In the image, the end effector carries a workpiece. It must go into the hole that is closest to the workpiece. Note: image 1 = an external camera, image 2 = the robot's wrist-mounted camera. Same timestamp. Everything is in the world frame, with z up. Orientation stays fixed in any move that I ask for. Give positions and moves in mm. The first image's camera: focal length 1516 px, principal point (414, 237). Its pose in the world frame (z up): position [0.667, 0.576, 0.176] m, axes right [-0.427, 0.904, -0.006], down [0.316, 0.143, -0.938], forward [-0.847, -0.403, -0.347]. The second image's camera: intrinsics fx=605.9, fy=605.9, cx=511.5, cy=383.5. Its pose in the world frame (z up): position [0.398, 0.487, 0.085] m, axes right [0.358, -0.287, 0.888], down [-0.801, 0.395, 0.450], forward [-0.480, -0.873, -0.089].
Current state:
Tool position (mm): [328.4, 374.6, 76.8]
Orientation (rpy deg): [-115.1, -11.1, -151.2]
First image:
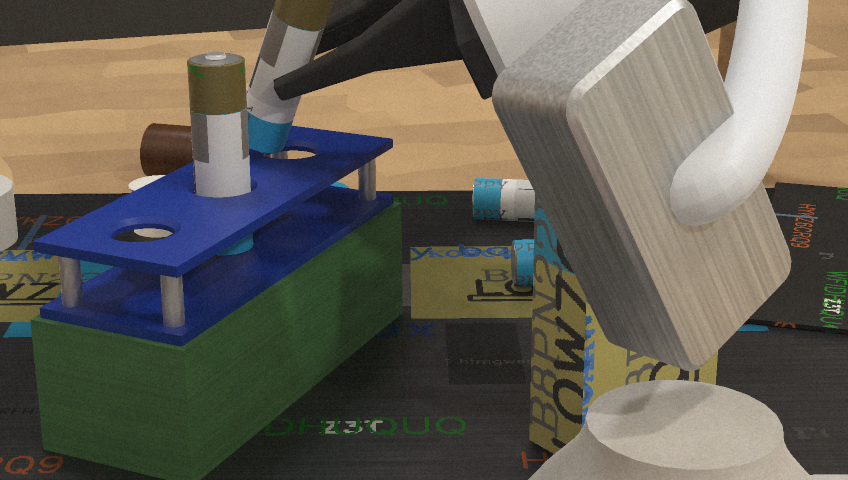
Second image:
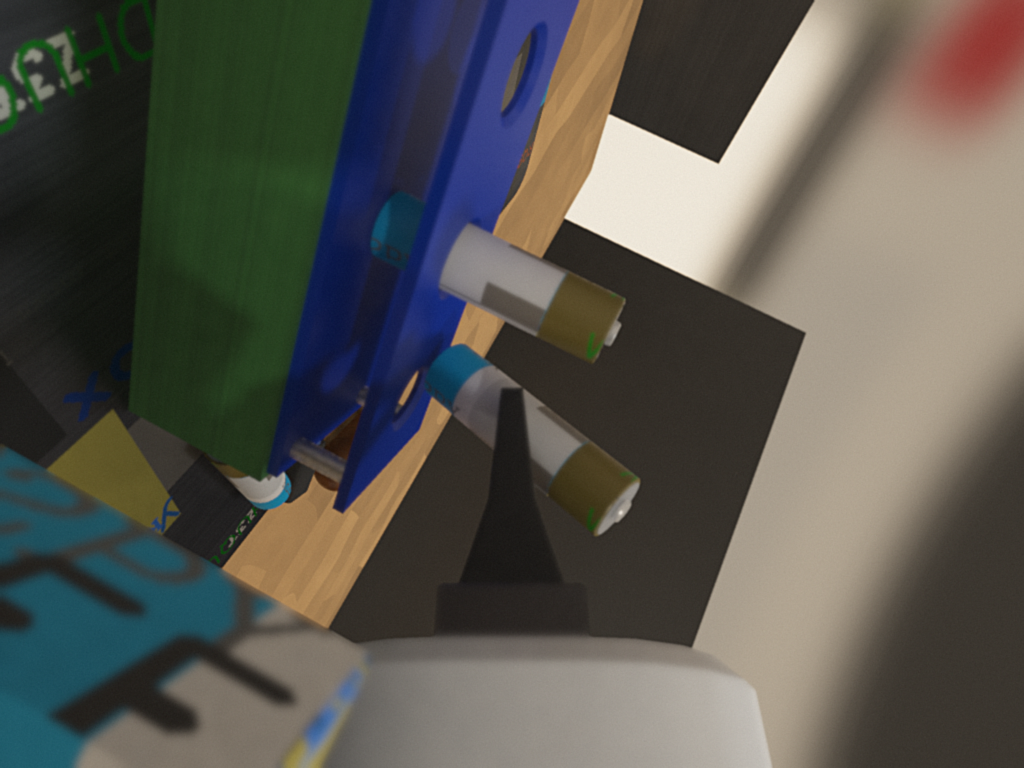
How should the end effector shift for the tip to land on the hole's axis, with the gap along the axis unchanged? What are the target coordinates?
[320.6, 380.0, 76.8]
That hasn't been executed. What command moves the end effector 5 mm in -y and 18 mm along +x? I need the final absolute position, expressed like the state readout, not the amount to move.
[346.4, 369.6, 76.8]
